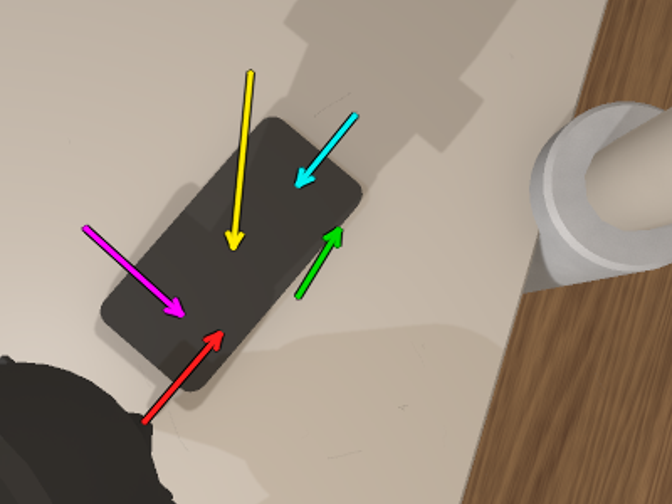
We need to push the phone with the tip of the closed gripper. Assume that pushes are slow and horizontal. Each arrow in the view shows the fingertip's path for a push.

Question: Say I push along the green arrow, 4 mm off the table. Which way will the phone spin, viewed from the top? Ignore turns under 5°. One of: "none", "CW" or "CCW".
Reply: none
